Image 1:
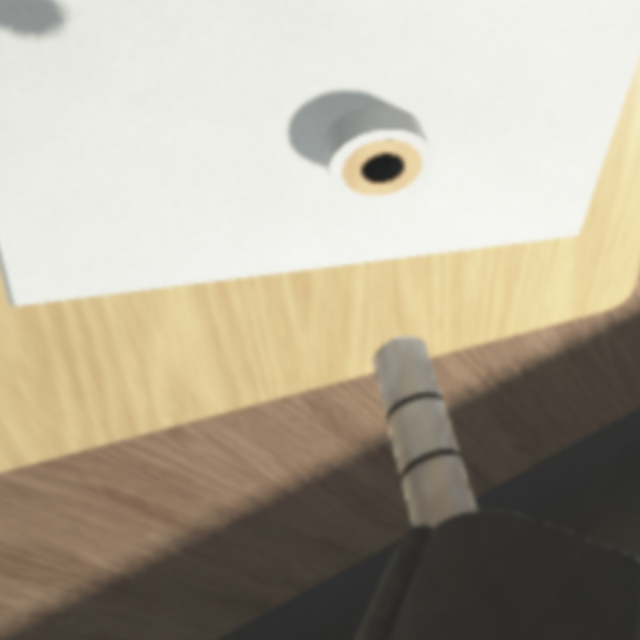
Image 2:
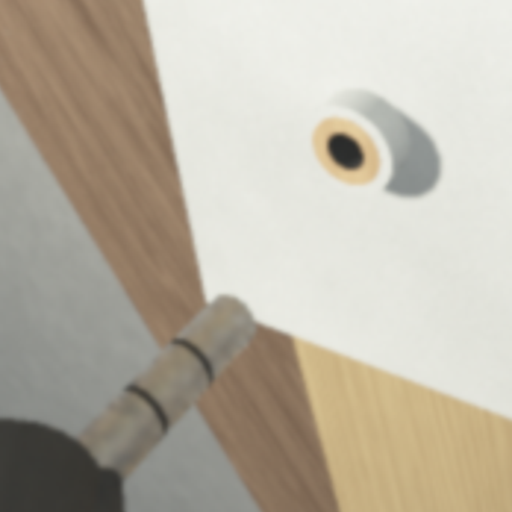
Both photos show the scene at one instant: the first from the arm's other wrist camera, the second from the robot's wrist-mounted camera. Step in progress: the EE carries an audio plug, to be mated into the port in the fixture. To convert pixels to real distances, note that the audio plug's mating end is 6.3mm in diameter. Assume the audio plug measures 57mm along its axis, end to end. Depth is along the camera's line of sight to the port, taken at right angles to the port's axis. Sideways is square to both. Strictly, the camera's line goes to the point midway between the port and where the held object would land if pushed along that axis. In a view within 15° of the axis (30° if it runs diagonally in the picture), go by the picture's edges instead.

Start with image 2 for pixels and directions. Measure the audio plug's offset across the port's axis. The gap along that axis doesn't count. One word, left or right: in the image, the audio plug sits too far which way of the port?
right
